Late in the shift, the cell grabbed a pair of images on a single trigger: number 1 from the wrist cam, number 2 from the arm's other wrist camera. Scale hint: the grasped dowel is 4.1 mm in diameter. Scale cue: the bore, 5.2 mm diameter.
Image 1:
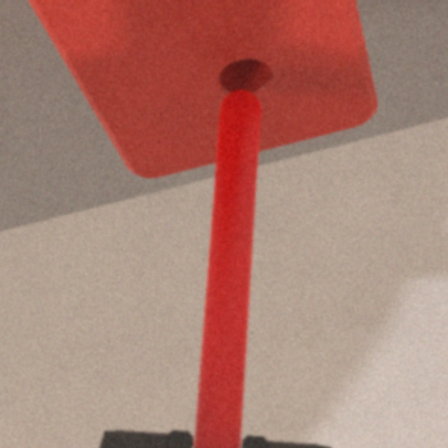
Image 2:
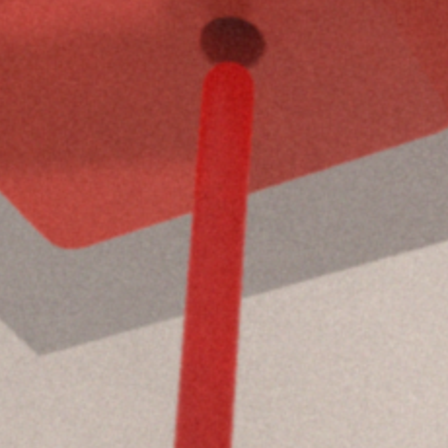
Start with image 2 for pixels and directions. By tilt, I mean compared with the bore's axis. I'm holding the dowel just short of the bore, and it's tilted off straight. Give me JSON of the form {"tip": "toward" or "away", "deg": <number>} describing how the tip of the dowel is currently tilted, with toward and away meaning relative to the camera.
{"tip": "toward", "deg": 8}

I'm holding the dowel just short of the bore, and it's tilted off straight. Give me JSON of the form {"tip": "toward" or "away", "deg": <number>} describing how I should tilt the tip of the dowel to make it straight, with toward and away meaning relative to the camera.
{"tip": "away", "deg": 8}

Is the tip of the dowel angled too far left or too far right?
Too far left

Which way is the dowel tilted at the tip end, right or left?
Left

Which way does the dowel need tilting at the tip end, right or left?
Right
